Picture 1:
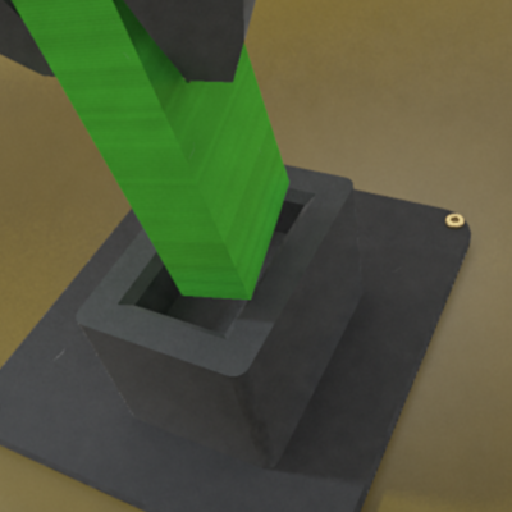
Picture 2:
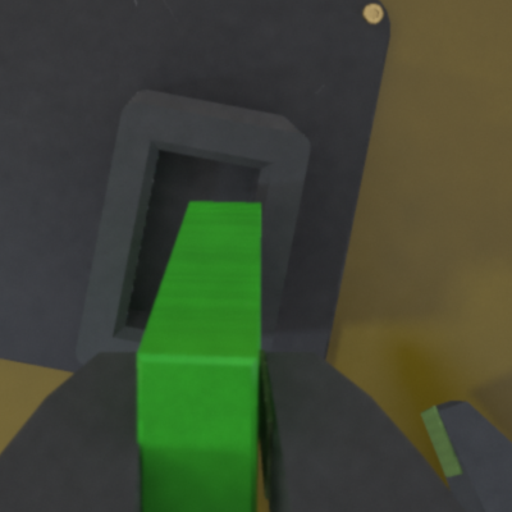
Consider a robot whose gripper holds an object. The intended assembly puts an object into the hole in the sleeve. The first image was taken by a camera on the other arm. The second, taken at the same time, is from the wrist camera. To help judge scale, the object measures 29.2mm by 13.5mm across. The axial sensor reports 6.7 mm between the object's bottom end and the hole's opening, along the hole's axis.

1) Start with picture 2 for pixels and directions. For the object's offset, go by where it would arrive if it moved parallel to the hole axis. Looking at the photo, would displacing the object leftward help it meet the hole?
Yes
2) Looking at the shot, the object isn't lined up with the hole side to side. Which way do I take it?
Left
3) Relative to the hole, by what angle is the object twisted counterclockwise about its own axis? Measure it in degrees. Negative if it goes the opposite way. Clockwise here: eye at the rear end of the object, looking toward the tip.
11
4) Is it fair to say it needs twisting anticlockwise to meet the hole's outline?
No
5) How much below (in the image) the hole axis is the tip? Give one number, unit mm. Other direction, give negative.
3.2
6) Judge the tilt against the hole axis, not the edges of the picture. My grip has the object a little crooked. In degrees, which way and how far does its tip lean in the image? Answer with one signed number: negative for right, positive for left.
-5°
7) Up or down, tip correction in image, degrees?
Down 3°
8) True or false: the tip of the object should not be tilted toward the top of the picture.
True
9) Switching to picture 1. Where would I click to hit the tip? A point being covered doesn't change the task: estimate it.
[239, 238]
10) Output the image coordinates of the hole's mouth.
[221, 246]
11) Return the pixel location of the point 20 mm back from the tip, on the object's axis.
[206, 162]
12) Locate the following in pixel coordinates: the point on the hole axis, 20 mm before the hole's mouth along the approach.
[199, 173]
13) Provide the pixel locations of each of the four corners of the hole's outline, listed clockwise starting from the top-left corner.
[220, 179], [304, 198], [222, 328], [131, 299]
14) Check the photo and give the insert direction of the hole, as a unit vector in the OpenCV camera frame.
[0.14, 0.66, 0.74]
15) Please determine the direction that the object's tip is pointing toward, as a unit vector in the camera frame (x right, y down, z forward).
[0.24, 0.62, 0.75]
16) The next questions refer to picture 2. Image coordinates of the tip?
[225, 275]
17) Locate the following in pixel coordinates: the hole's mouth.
[192, 250]
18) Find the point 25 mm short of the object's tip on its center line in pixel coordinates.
[218, 328]
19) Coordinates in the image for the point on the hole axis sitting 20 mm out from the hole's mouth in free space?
[192, 279]
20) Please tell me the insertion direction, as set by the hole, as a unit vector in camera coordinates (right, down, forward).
[0.00, -0.02, 1.00]
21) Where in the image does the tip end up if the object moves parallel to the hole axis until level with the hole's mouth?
[224, 266]
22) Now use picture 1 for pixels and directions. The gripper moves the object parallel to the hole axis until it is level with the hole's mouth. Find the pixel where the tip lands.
[245, 261]
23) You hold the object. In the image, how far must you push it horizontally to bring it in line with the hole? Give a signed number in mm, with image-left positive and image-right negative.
+3.9 mm
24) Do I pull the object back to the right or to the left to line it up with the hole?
left
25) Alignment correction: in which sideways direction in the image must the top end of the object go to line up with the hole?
Right
